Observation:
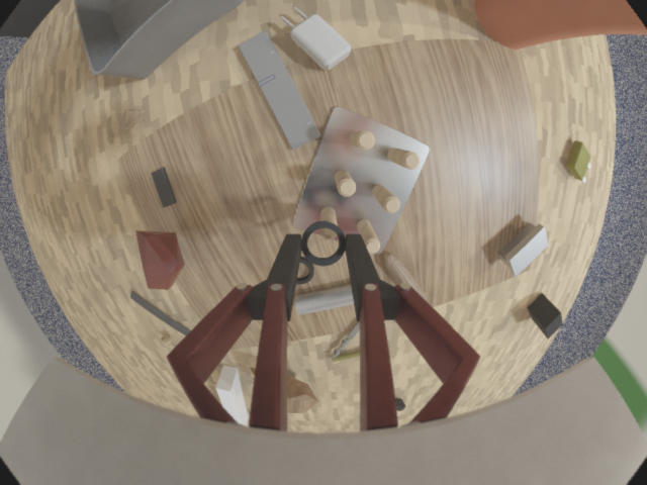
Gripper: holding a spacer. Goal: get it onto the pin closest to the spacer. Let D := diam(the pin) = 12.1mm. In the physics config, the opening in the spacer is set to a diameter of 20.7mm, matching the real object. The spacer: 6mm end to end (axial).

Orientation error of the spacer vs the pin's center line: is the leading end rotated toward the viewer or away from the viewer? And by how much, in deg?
Away, 14°
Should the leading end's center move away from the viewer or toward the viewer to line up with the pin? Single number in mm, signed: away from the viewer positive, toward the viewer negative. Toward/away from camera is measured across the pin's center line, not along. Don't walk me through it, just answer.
-3
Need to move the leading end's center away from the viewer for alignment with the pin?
No
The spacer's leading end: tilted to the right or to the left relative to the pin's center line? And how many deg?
Left, 5°
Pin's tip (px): [329, 232]
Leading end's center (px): [323, 242]
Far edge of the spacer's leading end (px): [324, 263]
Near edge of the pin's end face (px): [329, 227]
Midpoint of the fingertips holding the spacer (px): [323, 243]
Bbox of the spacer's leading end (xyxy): [301, 221, 344, 263]
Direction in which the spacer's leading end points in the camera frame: [-0.08, -0.20, 0.98]
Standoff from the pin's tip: 9 mm
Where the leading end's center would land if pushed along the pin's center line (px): [323, 236]
